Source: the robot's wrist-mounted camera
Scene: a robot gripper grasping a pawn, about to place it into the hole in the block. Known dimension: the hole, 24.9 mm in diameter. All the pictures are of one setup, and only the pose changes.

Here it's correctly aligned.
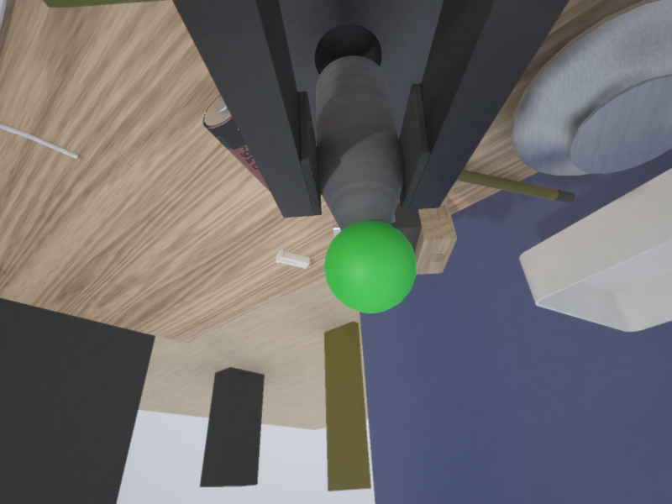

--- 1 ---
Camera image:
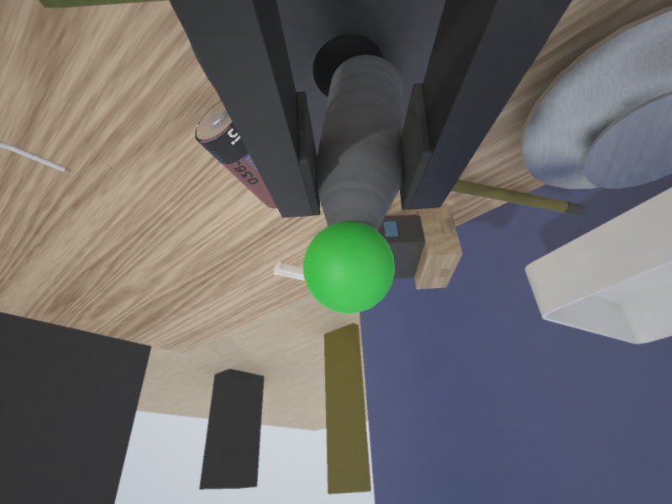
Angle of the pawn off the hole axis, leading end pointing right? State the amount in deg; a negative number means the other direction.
8

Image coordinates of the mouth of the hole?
[348, 71]

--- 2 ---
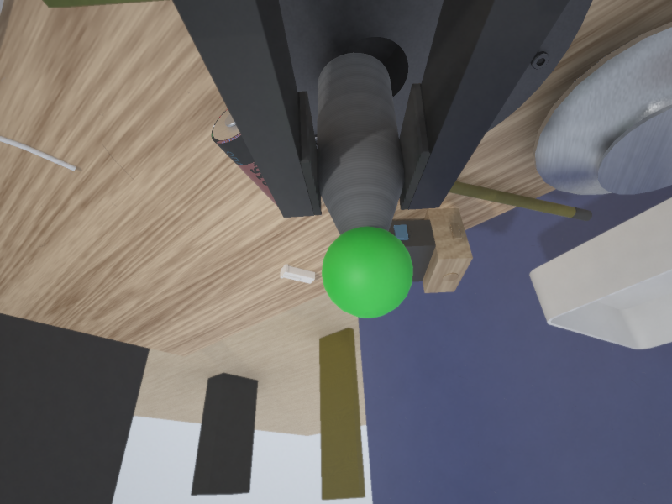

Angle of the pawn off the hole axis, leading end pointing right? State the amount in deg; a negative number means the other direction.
2

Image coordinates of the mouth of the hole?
[372, 73]

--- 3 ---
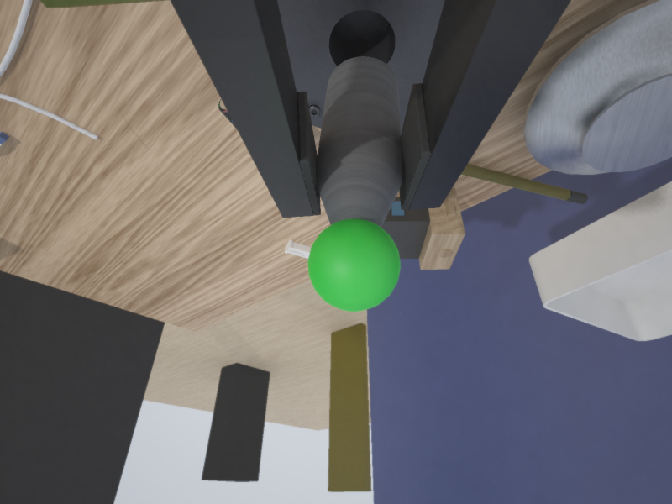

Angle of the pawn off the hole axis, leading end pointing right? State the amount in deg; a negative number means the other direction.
3

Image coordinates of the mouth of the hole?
[362, 45]

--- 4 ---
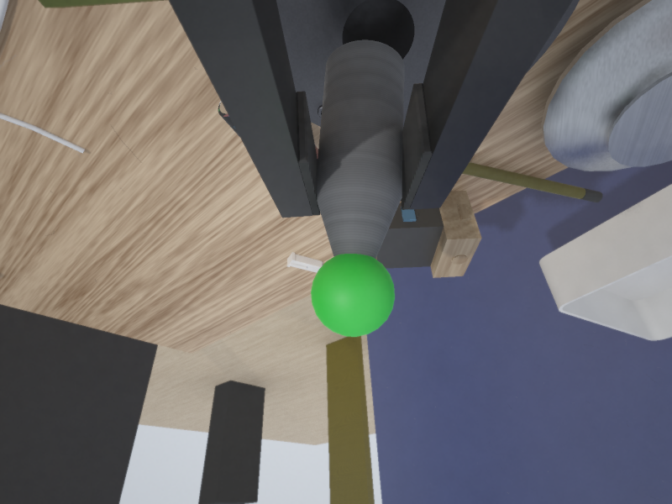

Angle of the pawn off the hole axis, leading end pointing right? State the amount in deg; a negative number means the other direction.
11

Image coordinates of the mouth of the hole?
[378, 37]

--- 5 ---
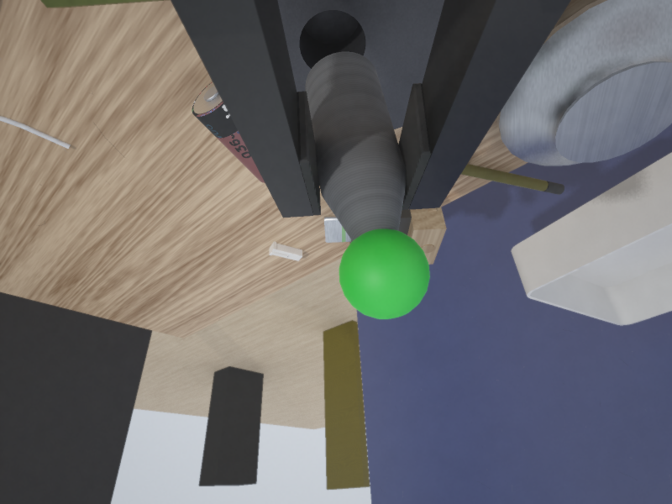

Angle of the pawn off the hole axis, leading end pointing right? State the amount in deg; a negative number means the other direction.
-5

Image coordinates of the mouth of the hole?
[332, 45]

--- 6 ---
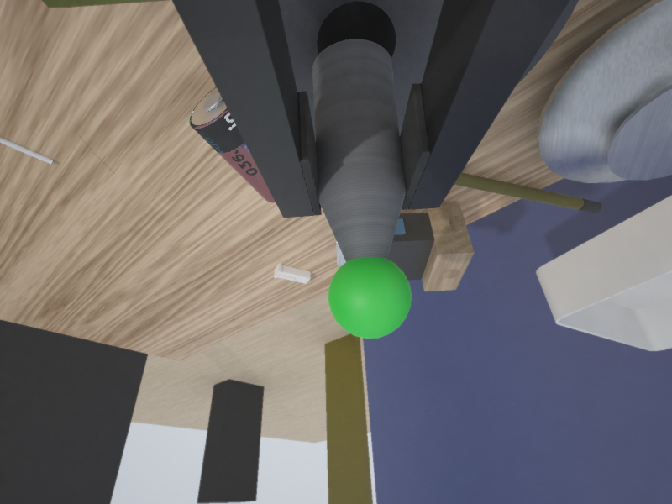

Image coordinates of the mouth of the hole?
[356, 45]

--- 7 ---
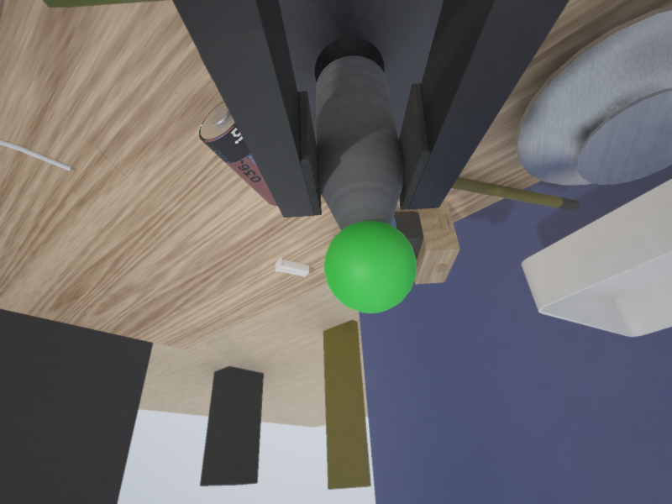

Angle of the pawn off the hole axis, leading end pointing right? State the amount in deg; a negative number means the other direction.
0

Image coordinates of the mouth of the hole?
[349, 72]
